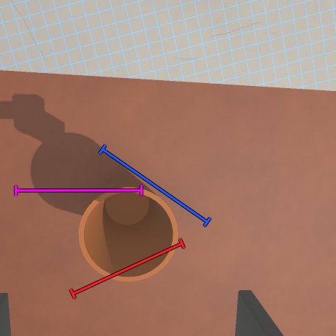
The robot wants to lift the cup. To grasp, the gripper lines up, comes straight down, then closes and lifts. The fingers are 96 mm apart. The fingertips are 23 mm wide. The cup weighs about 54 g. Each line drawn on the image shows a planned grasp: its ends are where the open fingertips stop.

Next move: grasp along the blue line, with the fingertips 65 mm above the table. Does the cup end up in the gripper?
No.
